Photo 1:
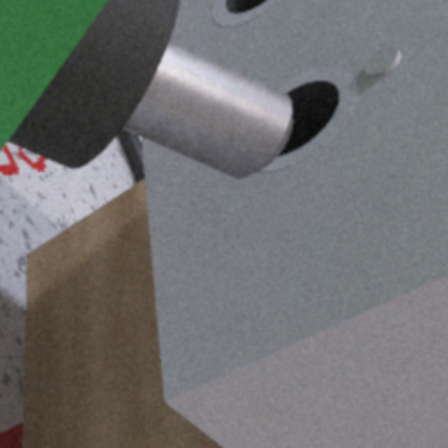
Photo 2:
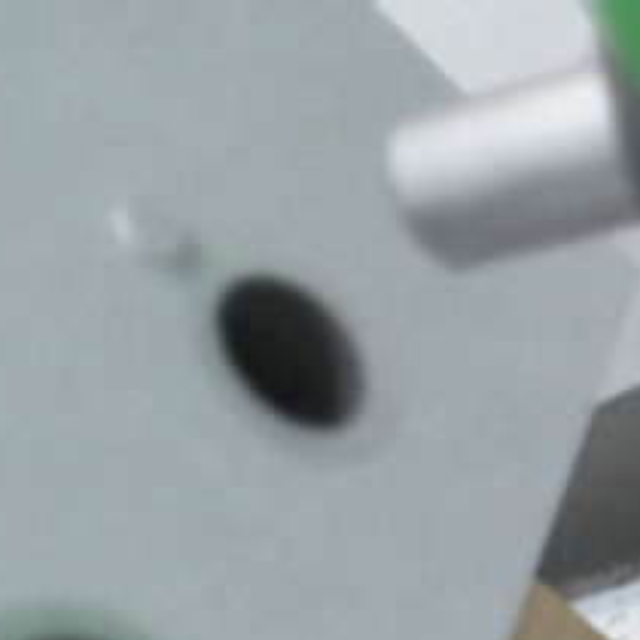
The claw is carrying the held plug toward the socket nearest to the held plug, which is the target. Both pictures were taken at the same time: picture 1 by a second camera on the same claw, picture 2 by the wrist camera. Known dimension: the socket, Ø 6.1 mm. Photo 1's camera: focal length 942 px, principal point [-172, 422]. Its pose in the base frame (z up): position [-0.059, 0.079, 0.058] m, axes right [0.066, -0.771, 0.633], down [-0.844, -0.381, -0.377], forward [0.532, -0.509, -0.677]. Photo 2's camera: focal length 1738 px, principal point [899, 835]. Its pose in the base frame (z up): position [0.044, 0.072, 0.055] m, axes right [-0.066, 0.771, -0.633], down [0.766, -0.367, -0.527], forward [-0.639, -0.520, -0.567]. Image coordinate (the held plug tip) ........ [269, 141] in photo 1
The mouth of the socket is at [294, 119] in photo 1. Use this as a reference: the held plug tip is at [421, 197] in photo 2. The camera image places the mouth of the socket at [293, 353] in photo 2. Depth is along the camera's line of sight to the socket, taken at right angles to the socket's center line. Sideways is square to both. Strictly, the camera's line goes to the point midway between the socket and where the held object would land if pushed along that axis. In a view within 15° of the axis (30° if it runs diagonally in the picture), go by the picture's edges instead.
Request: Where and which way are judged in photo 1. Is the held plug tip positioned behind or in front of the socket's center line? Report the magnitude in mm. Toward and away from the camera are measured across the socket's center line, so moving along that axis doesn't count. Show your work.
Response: Photo 1: leading end at [269, 141], socket at [294, 119]
Photo 2: leading end at [421, 197], socket at [293, 353]
Let g be the gap along the axis, d the offset away from photo 1's camera, and s the offset to the right in photo 1
s ≈ -1.9 mm
In photo 1 it looks 0.0 mm out along the axis: 0.8 g + 0.59 d + 0.01 s = 0.0
In photo 2 it looks 7.1 mm out along the axis: 0.72 g - 0.6 d - 0.35 s = 7.1
Solving: g = 4.2 mm, d = -5.7 mm
=> in front, 5.7 mm
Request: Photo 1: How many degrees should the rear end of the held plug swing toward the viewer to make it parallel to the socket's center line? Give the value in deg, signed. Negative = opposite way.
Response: 6
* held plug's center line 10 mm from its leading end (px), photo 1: [129, 77]
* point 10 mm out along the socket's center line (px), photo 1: [208, 22]
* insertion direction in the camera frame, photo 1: [0.76, 0.46, 0.46]
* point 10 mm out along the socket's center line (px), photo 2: [470, 210]
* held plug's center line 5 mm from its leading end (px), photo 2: [540, 164]
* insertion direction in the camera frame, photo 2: [-0.76, 0.30, 0.58]
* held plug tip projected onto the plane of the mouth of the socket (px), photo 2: [353, 254]
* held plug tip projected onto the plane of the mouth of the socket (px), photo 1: [305, 180]
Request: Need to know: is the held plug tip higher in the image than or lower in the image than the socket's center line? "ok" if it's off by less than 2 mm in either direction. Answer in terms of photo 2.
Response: ok
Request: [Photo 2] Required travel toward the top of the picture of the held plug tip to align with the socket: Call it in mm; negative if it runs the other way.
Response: -1.2
